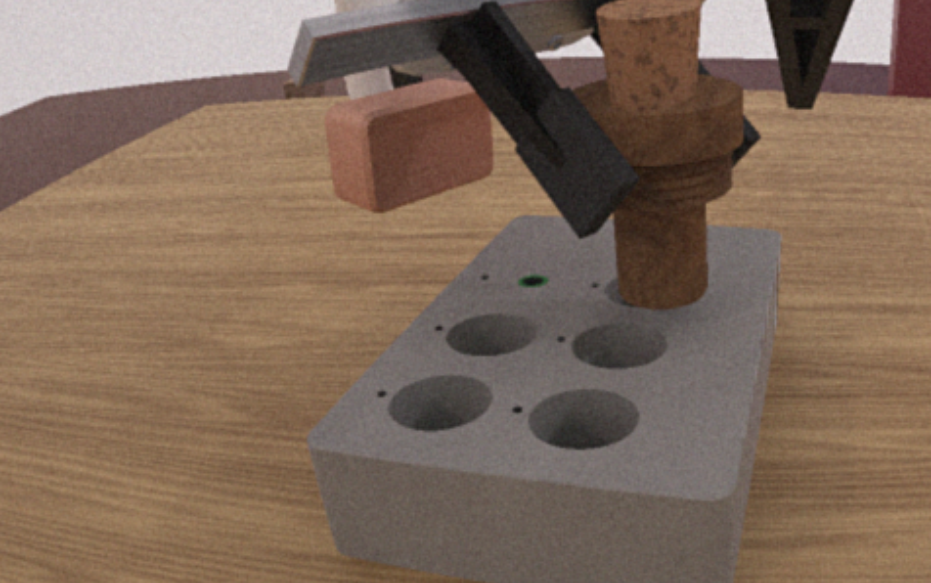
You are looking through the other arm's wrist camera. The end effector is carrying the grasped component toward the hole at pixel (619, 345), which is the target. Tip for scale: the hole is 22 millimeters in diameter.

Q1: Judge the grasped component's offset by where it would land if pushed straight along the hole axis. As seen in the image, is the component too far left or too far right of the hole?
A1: Too far right

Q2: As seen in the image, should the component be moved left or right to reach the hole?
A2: Left

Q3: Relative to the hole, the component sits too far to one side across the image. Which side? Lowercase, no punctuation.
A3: right

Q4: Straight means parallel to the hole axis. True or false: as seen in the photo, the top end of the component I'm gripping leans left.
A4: True

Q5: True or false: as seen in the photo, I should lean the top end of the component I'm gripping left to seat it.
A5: False

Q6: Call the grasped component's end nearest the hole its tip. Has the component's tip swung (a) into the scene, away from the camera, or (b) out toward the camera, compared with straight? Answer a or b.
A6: a

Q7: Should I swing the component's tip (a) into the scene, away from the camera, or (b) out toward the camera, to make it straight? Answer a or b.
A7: b

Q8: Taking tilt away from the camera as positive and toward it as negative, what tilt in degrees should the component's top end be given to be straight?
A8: +2°

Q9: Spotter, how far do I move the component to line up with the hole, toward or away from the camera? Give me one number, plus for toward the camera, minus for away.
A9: +12.3 mm

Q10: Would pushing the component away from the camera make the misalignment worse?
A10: Yes
